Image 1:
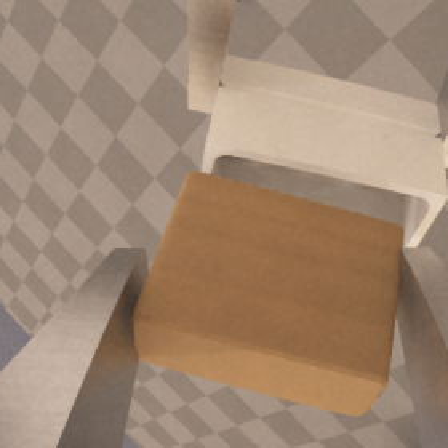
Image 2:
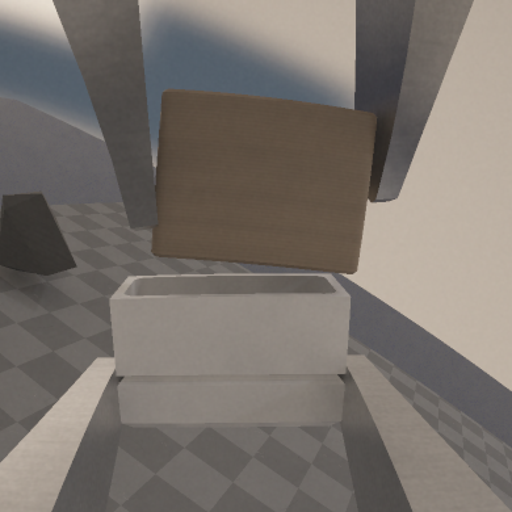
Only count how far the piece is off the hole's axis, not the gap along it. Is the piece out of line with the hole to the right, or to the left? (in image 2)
right

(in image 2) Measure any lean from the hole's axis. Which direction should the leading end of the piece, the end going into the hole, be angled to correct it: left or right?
right

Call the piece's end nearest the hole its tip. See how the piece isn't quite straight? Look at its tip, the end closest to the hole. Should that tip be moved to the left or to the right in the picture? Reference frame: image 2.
Right
